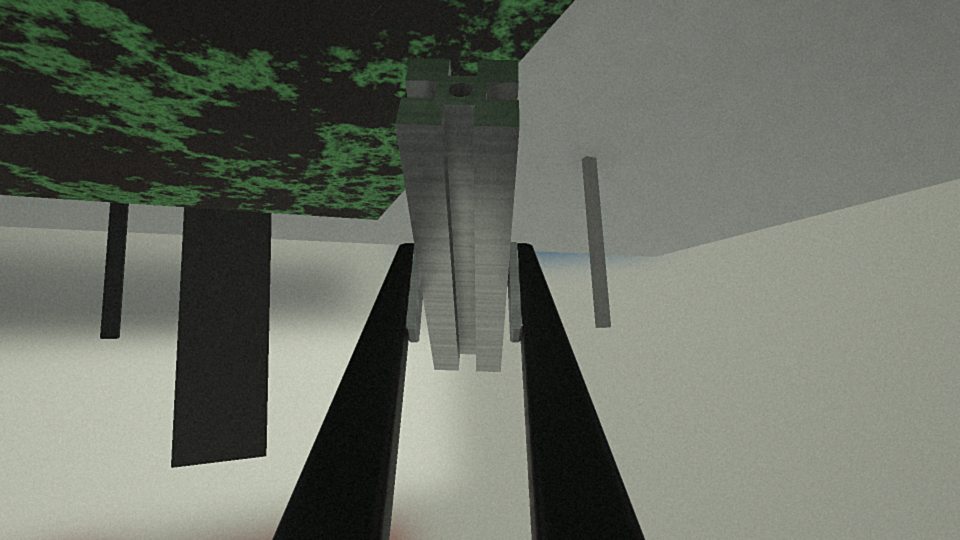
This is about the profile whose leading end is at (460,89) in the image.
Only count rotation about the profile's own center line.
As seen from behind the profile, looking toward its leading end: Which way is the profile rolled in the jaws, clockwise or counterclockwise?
counterclockwise
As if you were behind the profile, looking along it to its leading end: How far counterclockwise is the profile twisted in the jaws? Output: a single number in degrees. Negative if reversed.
+2
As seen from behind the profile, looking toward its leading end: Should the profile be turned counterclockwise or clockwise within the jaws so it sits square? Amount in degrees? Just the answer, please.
2 deg clockwise
